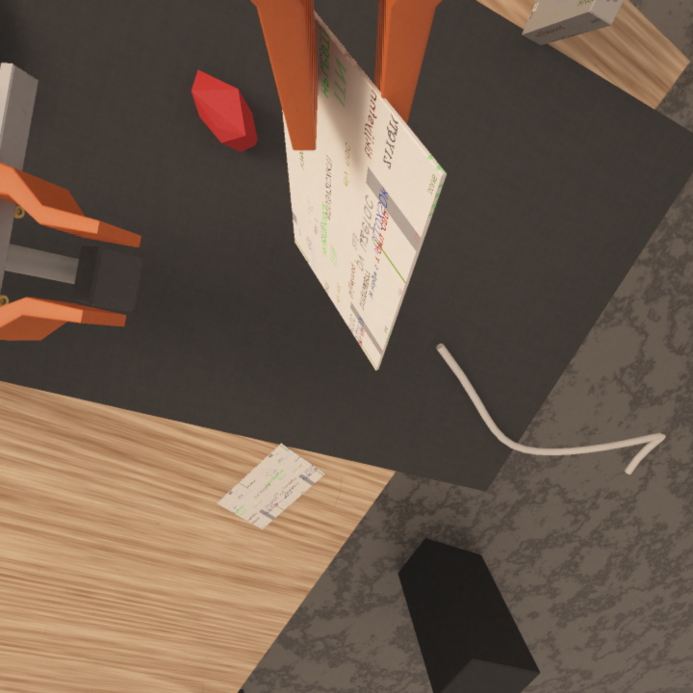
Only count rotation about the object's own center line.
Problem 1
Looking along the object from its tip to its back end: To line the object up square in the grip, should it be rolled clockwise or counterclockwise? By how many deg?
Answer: 30° counterclockwise
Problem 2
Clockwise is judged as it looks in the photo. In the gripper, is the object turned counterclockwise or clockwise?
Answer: Counterclockwise
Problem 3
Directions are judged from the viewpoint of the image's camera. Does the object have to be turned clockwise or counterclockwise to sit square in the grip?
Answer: Clockwise
